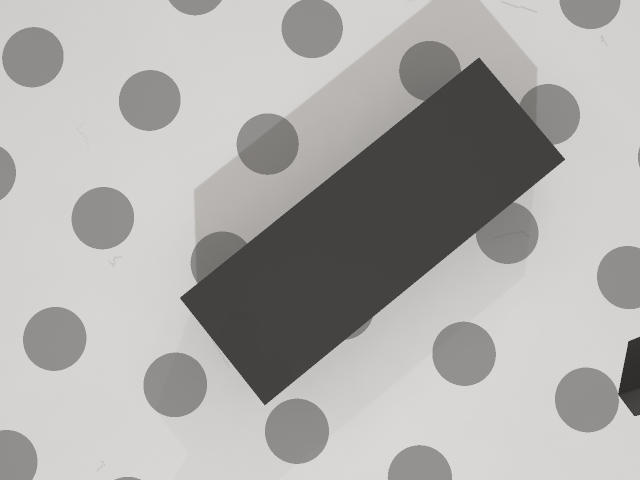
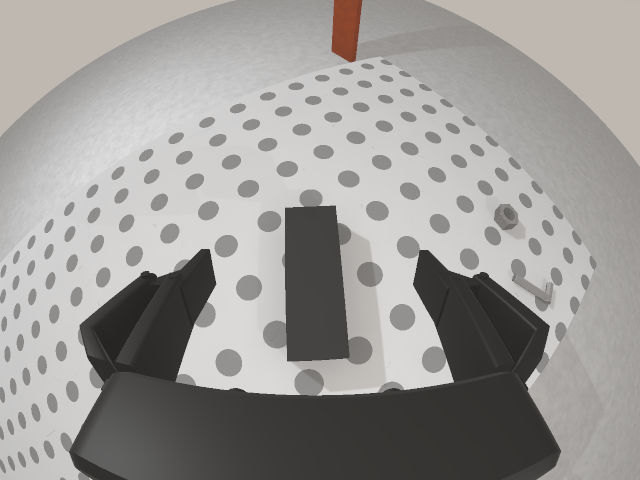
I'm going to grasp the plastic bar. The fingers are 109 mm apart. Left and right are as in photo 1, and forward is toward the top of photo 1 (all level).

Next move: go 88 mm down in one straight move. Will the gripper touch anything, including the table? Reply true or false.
true
